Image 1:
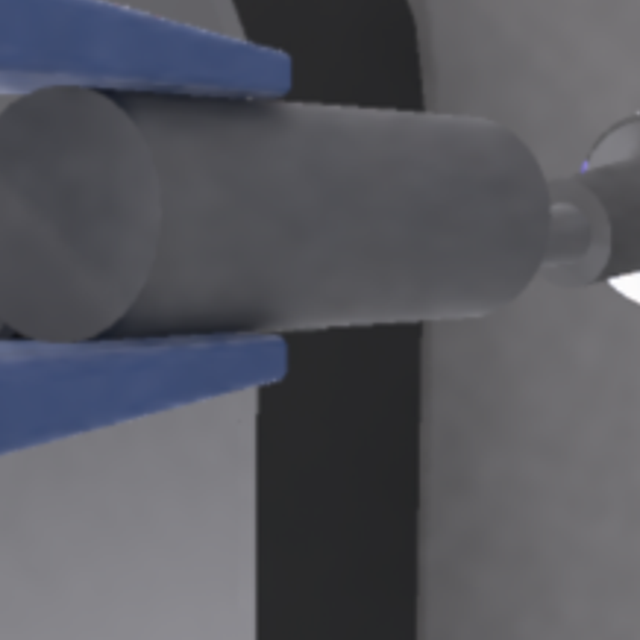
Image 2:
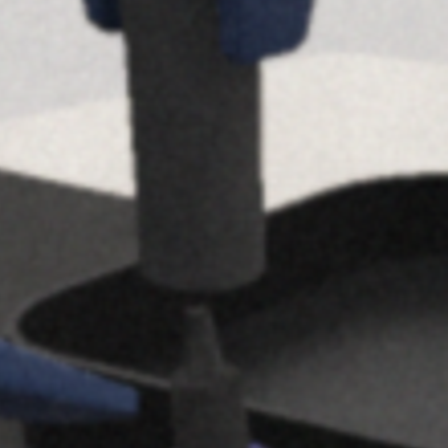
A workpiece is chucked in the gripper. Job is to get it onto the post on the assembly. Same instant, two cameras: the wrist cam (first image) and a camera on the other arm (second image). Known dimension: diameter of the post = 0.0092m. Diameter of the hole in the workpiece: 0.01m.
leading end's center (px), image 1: (467, 216)
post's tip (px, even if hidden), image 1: (500, 250)
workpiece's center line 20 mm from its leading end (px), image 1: (283, 215)
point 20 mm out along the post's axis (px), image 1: (311, 298)
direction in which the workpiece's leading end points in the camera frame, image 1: [0.42, 0.04, 0.91]
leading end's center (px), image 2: (202, 266)
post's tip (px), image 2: (196, 310)
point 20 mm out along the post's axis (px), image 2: (174, 135)
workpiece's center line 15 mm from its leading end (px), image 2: (197, 135)
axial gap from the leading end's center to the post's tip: 0.63 cm
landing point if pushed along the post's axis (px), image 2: (209, 319)
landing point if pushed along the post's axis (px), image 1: (521, 204)
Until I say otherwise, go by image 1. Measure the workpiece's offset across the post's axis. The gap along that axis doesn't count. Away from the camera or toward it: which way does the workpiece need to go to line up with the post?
away
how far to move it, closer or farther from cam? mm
farther, 2.8 mm
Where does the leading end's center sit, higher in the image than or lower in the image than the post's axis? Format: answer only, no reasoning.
higher
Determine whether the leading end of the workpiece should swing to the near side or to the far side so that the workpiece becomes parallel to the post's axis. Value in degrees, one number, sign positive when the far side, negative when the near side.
-6
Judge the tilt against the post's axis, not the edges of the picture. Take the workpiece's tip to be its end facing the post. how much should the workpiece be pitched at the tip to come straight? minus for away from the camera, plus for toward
+6°
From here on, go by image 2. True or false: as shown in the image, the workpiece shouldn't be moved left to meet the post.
False
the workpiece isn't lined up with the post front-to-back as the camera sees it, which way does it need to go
back, away from the camera
